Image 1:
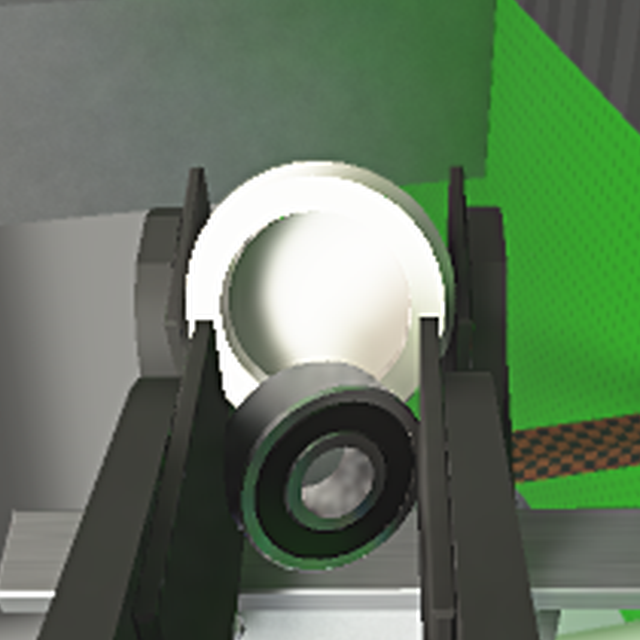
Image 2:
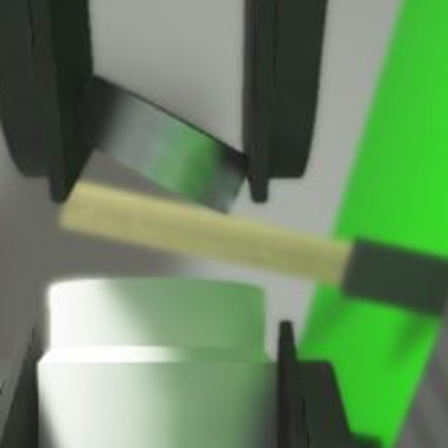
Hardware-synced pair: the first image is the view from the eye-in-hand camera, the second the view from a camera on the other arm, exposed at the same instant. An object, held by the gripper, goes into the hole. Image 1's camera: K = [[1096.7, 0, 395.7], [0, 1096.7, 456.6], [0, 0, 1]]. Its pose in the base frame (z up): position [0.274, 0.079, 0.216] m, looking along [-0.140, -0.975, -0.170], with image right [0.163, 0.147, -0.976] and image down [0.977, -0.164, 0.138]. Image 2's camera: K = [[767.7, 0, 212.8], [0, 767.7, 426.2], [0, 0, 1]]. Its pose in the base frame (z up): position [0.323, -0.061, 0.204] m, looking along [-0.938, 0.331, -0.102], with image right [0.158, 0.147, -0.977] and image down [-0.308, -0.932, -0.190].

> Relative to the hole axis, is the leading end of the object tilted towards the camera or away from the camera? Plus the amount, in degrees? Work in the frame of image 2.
away, 18 deg
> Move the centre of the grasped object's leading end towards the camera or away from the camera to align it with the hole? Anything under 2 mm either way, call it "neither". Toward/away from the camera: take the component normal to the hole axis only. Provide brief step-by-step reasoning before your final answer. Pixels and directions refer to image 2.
Leading end at [149, 173], hole at [158, 291]
Gap along the axis ≈ 10.0 mm
Pushed straight in, it lands at [150, 277]
Its miss has a component of 13.2 px towards the camera
Scale that way ≈ 1.17 px/mm
Offset = 13.2 / 1.17 = 11.3 mm
Answer: away
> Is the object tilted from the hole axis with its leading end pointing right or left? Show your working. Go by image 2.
Leading end at [149, 173]
10 mm back along its center line: [196, 72]
If it were straight, that would be at [149, 67]
The difference has a component of 46.4 px right
At about 10.6 px/mm, that's 46.4 / 10.6 = 4.4 mm
Its back end leans asin(4.4 / 10) = 26° that way, so its leading end points left
Answer: left
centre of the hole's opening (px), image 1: [315, 309]
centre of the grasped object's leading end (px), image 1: [310, 453]
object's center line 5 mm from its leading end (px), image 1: [334, 479]
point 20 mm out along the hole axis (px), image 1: [297, 336]
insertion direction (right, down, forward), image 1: [0.00, -0.23, 0.97]
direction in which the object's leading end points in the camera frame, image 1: [-0.46, -0.43, 0.78]
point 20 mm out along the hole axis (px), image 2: [158, 109]
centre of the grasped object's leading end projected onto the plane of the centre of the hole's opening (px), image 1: [317, 429]
